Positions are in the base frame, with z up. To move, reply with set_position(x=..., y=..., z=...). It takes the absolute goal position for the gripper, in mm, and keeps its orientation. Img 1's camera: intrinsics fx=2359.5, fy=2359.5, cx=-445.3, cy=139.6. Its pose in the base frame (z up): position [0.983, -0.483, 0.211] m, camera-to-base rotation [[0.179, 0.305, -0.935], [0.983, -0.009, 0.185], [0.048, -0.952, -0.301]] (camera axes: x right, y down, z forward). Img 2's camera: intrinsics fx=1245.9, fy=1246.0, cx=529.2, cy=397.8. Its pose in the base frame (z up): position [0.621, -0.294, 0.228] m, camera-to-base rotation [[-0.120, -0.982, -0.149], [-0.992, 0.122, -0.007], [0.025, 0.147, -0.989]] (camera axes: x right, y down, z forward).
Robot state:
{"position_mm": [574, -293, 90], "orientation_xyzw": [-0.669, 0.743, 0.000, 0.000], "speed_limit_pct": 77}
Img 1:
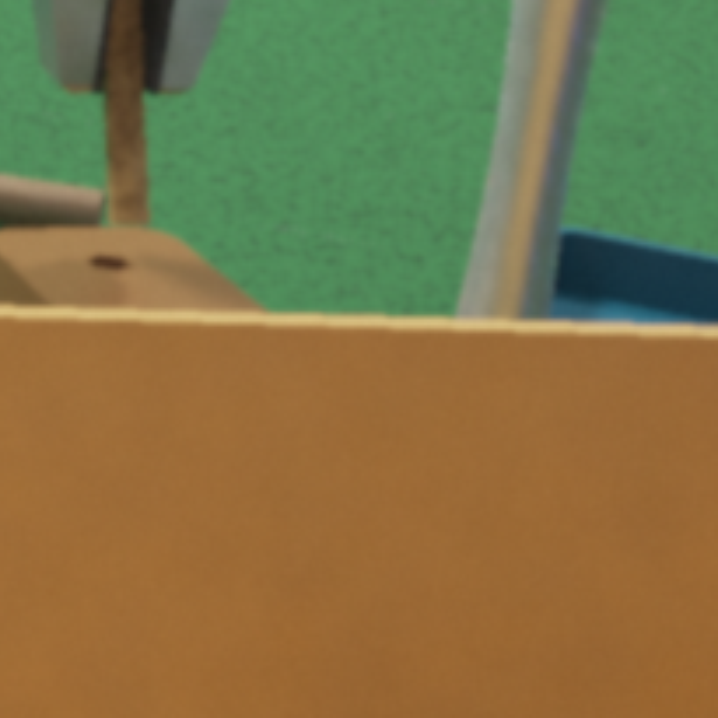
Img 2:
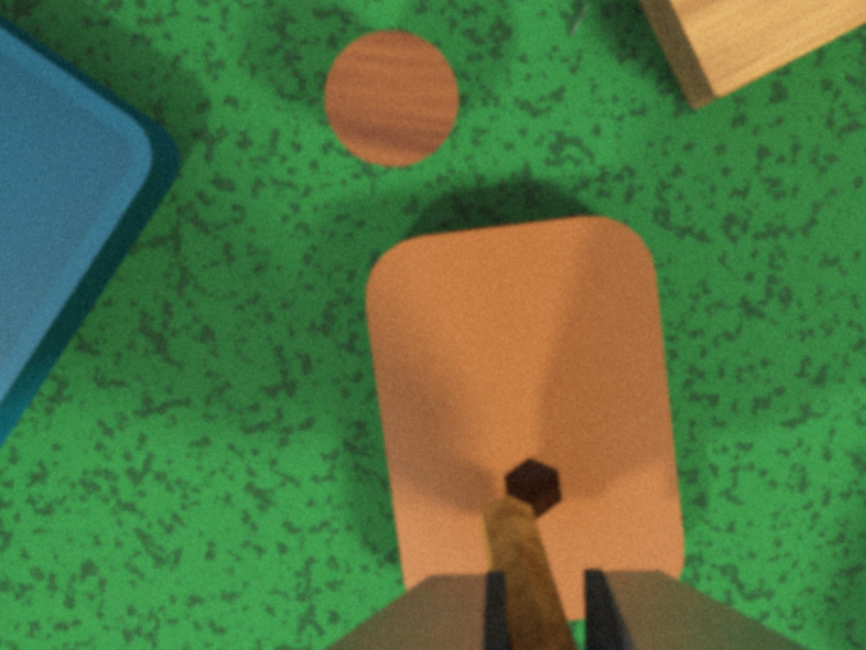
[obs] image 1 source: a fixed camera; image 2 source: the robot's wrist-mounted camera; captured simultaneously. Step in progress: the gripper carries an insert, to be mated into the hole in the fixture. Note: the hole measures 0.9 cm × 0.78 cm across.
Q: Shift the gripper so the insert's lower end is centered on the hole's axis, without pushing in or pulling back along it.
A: set_position(x=576, y=-297, z=90)
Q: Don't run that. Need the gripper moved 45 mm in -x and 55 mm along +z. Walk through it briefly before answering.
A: Now at [574, -293, 90]
Move by [-45, 0, 55]
x: 574 - 45 = 529
y: -293 + 0 = -293
z: 90 + 55 = 145
Final answer: set_position(x=529, y=-293, z=145)
